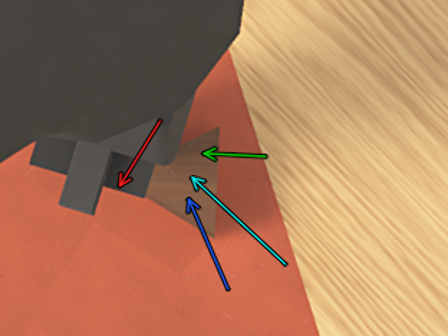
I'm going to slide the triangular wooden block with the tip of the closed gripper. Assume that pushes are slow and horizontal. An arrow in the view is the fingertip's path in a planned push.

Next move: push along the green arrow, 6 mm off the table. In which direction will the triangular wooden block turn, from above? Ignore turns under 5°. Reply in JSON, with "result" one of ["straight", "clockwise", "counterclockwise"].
{"result": "counterclockwise"}
